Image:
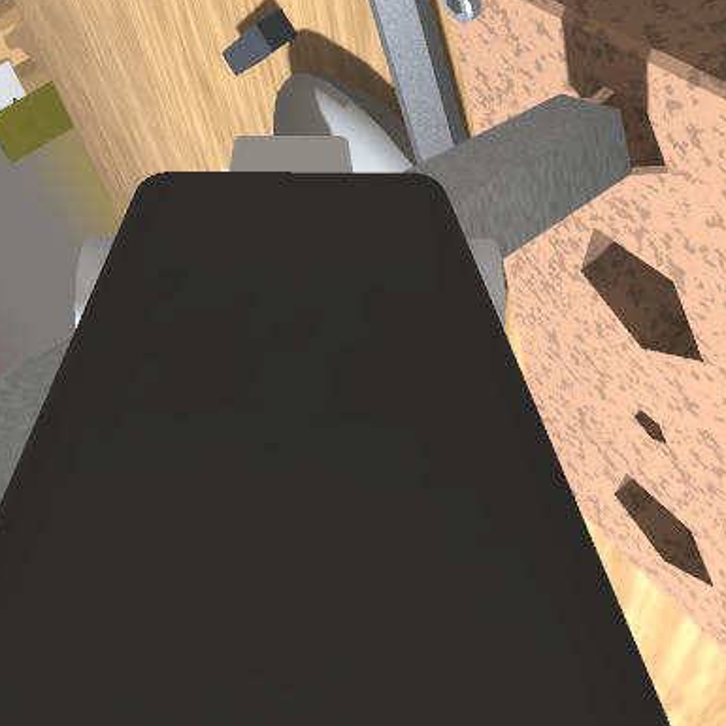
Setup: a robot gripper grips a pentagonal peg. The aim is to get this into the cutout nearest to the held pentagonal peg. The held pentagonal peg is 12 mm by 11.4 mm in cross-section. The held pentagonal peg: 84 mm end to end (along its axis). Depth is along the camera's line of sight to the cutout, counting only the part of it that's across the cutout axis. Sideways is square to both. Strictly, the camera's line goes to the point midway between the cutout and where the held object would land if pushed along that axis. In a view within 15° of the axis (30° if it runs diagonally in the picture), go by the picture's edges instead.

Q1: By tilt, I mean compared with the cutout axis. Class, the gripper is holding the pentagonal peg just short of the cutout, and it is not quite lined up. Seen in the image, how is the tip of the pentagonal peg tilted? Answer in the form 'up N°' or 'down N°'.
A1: down 3°

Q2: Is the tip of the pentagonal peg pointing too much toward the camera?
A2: No

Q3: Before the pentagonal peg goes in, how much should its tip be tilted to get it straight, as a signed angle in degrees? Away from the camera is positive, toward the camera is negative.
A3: -27°

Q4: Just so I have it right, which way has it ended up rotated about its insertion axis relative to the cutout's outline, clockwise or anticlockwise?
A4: Anticlockwise

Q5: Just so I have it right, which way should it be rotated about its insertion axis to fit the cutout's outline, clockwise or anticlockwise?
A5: Clockwise

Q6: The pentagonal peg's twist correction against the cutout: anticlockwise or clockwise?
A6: The twist correction is clockwise.

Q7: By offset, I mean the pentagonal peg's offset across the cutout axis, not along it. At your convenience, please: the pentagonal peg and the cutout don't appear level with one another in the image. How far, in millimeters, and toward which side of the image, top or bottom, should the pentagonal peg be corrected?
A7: Toward the bottom, 1 mm

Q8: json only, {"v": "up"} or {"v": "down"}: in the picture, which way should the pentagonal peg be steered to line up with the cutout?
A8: {"v": "down"}

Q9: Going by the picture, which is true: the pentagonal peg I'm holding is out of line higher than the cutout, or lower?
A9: higher

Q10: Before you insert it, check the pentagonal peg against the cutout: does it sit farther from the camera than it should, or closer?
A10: Closer
